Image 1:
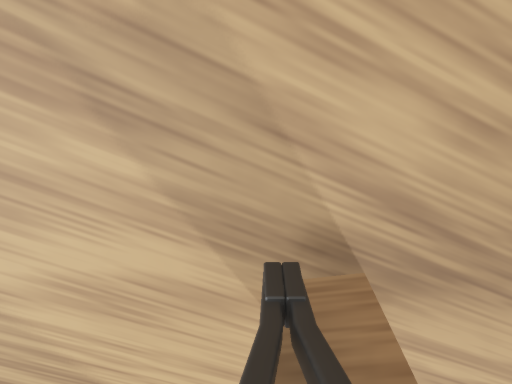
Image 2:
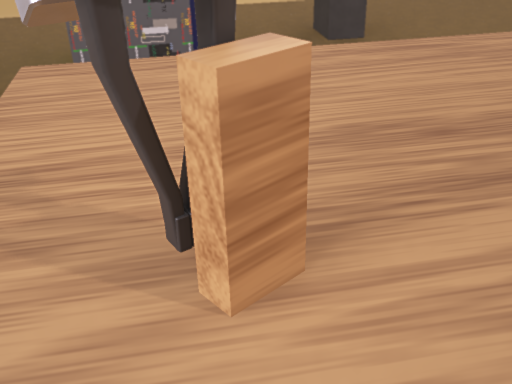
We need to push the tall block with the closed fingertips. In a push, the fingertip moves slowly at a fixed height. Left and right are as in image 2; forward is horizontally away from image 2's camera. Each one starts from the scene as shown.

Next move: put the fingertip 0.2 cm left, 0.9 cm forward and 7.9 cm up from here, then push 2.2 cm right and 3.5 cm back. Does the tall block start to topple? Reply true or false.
true

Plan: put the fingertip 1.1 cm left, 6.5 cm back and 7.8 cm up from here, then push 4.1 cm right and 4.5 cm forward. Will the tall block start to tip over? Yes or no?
Yes

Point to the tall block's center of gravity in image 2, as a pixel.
(250, 179)

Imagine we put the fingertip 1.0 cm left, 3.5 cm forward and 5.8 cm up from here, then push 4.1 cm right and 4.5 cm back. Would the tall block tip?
Yes.

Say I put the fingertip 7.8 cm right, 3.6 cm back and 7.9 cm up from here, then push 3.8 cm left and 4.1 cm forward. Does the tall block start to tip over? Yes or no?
Yes
